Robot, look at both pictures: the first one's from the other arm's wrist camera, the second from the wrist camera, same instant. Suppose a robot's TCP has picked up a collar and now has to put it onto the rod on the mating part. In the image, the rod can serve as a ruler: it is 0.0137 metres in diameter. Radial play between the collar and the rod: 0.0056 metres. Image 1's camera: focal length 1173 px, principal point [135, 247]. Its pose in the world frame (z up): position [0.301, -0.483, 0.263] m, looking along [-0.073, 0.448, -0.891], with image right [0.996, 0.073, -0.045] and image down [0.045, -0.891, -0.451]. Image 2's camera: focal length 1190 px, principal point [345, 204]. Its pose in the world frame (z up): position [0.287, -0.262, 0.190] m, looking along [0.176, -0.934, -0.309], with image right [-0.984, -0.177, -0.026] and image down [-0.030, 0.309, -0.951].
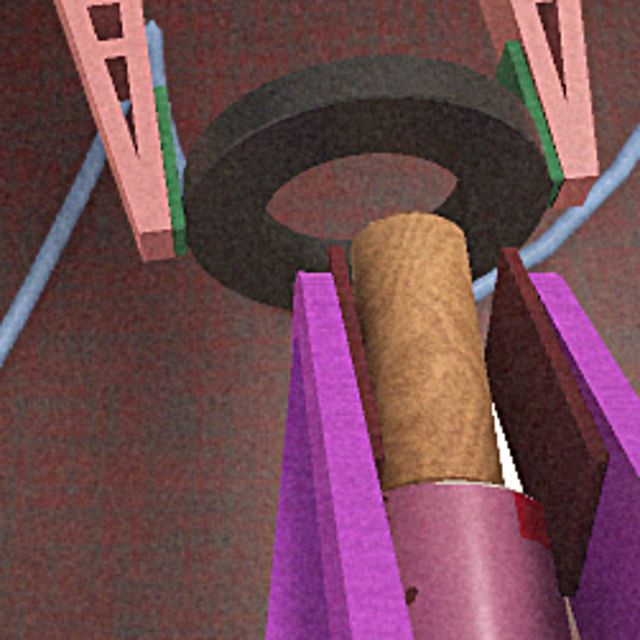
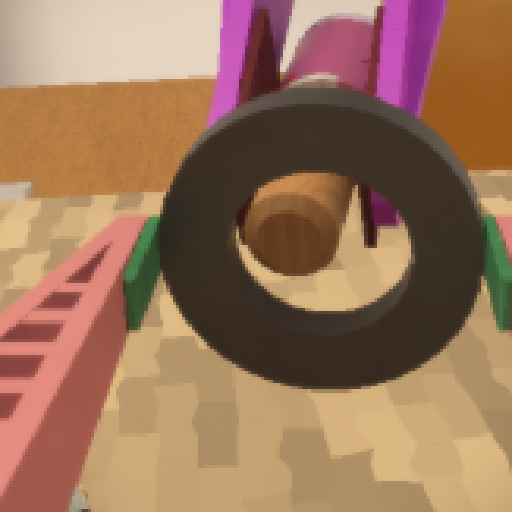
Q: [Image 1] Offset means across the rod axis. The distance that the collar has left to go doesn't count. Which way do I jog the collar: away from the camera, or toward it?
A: away
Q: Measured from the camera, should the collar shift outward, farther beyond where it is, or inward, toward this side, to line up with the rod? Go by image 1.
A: Outward
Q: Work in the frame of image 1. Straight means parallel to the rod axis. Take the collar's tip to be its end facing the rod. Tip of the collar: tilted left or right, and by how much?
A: Right by 2°
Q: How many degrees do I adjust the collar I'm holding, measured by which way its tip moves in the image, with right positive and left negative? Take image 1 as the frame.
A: -2°
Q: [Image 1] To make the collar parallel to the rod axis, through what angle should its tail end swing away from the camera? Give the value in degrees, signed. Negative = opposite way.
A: 1
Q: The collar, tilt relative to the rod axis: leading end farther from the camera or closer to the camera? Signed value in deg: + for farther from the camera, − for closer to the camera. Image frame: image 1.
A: 1
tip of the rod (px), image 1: [405, 234]
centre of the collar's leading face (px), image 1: [363, 219]
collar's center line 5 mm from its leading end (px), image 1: [358, 187]
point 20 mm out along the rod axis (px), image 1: [390, 113]
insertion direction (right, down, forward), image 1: [-0.03, 0.81, -0.59]
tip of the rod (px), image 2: [289, 242]
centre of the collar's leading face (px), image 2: [324, 235]
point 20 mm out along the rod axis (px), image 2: [262, 319]
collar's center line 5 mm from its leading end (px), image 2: [320, 252]
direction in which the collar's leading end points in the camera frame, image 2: [0.09, -0.45, 0.89]
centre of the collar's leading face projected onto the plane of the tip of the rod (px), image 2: [325, 231]
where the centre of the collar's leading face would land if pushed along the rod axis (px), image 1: [364, 225]
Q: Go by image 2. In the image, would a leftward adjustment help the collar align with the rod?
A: Yes
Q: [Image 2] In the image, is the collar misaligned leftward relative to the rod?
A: No
